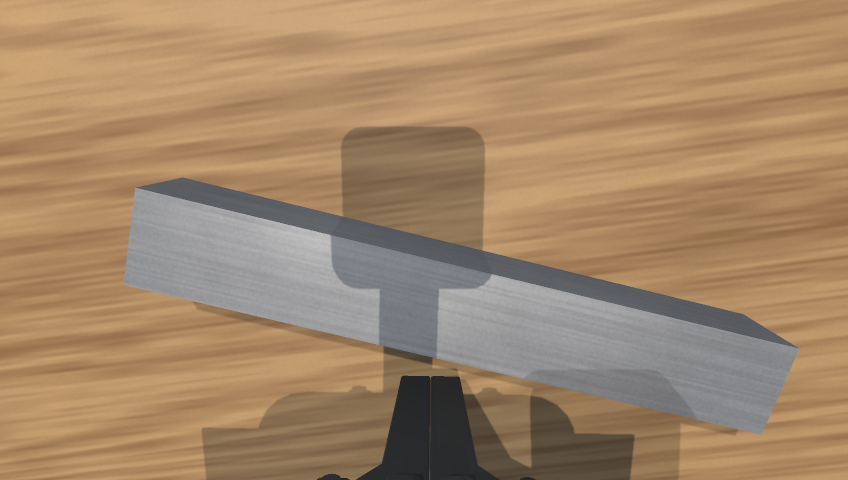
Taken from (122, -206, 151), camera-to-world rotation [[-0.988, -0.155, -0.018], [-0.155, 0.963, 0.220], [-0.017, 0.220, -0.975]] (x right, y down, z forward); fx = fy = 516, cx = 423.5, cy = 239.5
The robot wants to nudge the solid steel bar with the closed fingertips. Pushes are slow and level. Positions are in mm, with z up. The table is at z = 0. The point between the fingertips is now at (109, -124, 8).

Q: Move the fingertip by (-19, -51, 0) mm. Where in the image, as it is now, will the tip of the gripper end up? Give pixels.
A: (524, 251)

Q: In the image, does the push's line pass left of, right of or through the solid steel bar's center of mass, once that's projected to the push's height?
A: Right of it

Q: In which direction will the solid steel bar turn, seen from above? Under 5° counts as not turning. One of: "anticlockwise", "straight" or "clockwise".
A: anticlockwise
